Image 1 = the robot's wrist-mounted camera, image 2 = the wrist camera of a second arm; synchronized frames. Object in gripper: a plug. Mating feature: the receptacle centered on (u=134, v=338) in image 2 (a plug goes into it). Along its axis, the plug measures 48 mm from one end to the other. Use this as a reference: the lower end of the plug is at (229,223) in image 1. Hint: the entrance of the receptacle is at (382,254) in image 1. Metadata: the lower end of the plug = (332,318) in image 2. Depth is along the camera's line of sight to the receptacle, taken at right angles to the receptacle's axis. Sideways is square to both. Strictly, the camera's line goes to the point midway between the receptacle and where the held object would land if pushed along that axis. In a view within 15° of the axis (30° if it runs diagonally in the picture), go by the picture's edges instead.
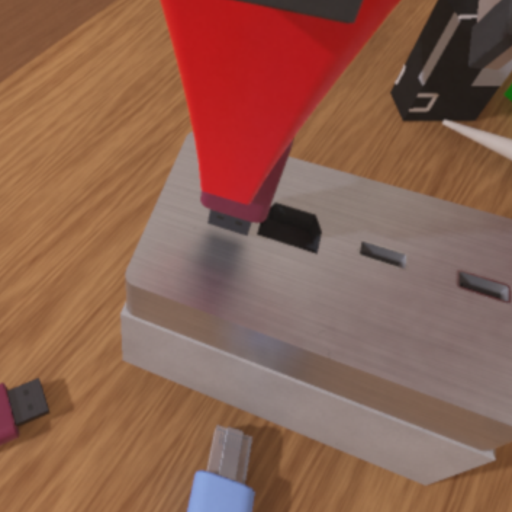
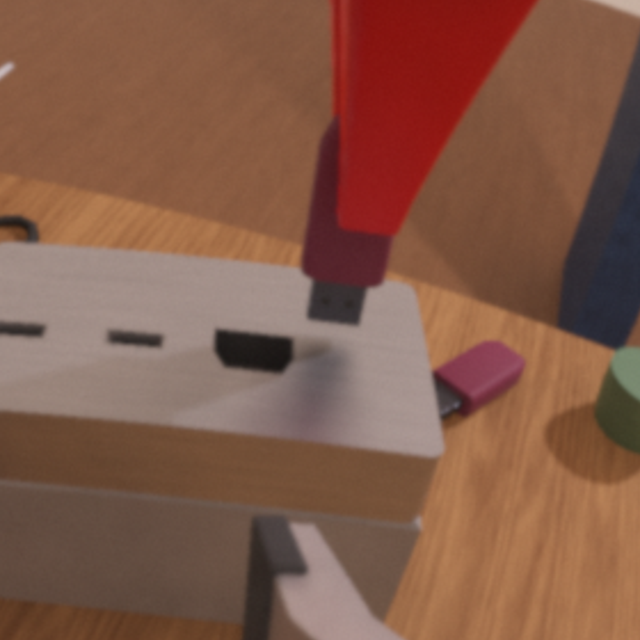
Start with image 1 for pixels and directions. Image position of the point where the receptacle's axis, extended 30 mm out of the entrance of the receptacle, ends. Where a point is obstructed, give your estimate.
(428,193)

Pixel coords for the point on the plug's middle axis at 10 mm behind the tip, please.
(233,205)

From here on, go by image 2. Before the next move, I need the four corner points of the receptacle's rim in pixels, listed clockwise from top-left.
(108,329), (163,334), (162,348), (105,343)

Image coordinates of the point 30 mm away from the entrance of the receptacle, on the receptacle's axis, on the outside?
(140,223)

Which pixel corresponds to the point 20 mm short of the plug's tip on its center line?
(347,242)

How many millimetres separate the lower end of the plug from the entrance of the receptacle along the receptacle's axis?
4.8 mm

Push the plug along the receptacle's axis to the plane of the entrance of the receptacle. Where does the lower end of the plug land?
(328,334)

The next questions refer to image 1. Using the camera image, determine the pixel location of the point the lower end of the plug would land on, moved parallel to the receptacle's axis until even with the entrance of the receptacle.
(226,232)

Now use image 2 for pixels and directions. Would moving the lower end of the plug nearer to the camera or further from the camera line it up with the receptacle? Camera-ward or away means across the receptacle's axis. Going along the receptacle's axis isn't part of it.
Nearer

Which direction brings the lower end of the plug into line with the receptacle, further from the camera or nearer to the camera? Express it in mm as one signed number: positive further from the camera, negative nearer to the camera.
-12.0

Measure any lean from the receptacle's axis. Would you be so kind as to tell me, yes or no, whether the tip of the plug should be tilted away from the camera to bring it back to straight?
Yes

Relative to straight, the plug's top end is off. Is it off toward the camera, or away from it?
away

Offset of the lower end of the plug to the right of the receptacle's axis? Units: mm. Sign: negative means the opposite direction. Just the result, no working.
43.0
